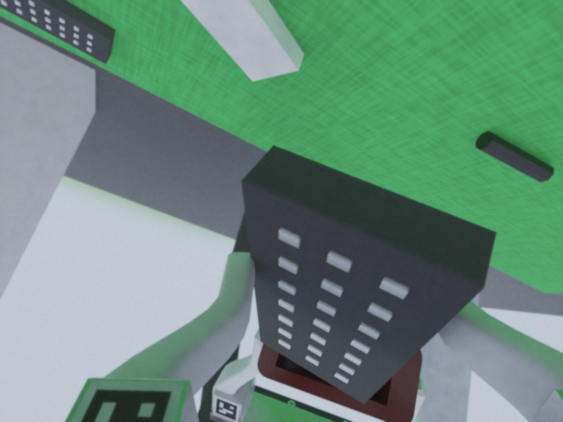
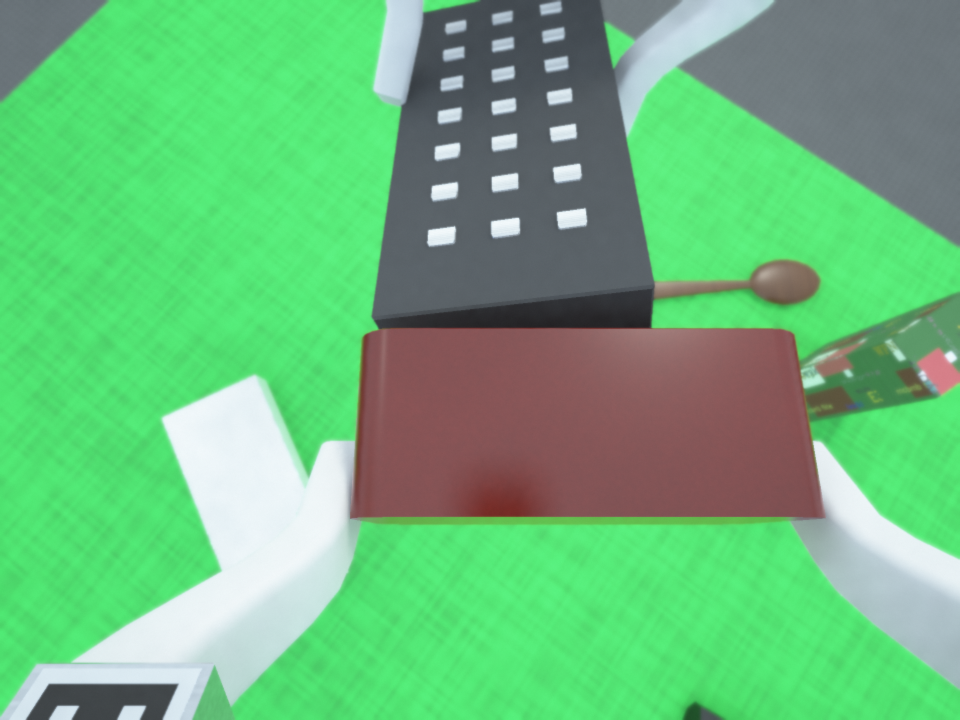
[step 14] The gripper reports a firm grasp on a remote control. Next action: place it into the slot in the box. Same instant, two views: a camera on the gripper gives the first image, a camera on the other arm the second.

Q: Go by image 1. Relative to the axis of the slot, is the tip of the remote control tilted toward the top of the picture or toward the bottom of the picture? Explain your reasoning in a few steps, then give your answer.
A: Tip at (316, 357)
50 mm back along its center line: (330, 309)
If it were straight, that would be at (316, 353)
The difference has a component of 43.9 px toward the top of the picture
At about 3.53 px/mm, that's 43.9 / 3.53 = 12.4 mm
Its tail end leans asin(12.4 / 50) = 14° that way, so its tip points toward the bottom of the picture
Answer: Down

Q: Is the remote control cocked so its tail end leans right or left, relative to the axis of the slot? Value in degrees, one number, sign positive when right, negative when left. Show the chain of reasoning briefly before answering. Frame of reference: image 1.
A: Tip at (316, 357)
50 mm back along its center line: (330, 309)
If it were straight, that would be at (316, 353)
The difference has a component of 16.0 px right
At about 3.37 px/mm, that's 16.0 / 3.37 = 4.7 mm
Its tail end leans asin(4.7 / 50) = 5° that way, so its tip points left
Answer: +5

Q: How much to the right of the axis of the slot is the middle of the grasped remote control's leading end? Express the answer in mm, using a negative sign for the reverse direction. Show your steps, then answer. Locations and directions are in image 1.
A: Tip at (316, 357), slot at (333, 368)
Gap along the axis ≈ 5.7 mm
Pushed straight in, it lands at (316, 357)
Its miss has a component of 16.3 px left
Scale that way ≈ 2.32 px/mm
Offset = 16.3 / 2.32 = 7.0 mm
Answer: -7.0

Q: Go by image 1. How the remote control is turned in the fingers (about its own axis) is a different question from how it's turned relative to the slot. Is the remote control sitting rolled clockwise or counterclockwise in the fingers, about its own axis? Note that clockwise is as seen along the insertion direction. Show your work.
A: Across its tip, its midline runs from (269, 329) to (368, 387)
Square in the fingers, that would run from (261, 356) to (371, 358)
So it's rolled about 29° clockwise
Answer: Clockwise

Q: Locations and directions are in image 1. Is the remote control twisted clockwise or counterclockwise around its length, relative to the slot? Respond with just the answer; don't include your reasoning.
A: Clockwise

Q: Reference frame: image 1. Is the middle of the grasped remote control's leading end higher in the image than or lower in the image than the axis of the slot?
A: Higher

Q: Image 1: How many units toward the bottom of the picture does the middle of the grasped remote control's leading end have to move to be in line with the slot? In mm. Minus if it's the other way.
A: +4.3

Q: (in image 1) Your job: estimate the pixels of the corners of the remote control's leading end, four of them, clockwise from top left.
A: (276, 318), (373, 373), (362, 402), (262, 341)

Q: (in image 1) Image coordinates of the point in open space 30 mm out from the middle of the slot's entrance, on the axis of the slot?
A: (337, 368)

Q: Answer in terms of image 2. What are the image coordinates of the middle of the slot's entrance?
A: (561, 353)

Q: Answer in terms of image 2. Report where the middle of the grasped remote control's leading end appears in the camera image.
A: (512, 325)

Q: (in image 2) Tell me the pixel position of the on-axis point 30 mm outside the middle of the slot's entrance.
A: (554, 198)

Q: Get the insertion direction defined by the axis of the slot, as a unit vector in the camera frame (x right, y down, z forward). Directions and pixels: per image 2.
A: [0.00, 0.95, -0.30]

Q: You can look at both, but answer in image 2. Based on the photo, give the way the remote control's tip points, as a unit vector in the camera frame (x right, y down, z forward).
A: [-0.01, 0.84, -0.54]

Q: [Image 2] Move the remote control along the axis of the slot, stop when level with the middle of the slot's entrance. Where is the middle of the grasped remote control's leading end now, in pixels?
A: (513, 357)
